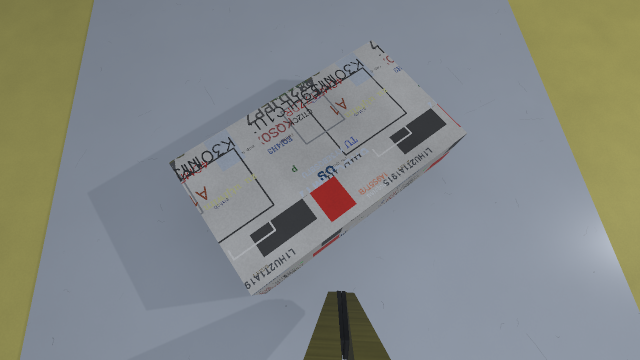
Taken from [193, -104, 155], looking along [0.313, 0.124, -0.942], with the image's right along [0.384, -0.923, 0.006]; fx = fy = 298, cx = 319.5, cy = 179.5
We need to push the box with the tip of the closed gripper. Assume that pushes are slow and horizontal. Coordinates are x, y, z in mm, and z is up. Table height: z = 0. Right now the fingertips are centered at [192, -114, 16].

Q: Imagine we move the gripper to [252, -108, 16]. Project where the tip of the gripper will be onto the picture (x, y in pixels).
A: [371, 174]

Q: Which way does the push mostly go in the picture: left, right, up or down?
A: up

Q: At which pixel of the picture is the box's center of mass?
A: [320, 162]

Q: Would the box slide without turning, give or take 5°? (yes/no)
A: no
